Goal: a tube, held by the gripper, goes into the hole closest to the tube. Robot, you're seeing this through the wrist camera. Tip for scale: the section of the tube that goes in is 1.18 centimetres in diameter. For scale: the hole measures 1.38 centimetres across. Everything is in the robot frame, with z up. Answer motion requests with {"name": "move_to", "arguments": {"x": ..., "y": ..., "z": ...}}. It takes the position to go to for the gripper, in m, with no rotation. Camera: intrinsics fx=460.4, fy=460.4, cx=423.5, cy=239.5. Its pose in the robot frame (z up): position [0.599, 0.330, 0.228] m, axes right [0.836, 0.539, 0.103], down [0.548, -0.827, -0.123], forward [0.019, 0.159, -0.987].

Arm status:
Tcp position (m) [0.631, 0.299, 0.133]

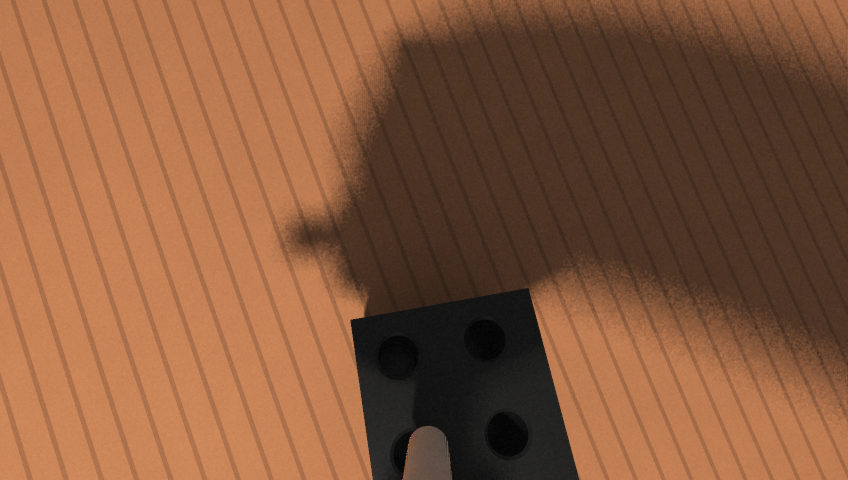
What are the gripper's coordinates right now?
[0.631, 0.299, 0.133]

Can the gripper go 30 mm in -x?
{"name": "move_to", "arguments": {"x": 0.601, "y": 0.299, "z": 0.133}}

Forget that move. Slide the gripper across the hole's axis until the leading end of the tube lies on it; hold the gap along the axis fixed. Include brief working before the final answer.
Now at [0.631, 0.299, 0.133]
Move by [-0.001, -0.005, 0.001]
x: 0.631 - 0.001 = 0.630
y: 0.299 - 0.005 = 0.294
z: 0.133 + 0.001 = 0.134
Answer: {"name": "move_to", "arguments": {"x": 0.630, "y": 0.294, "z": 0.134}}
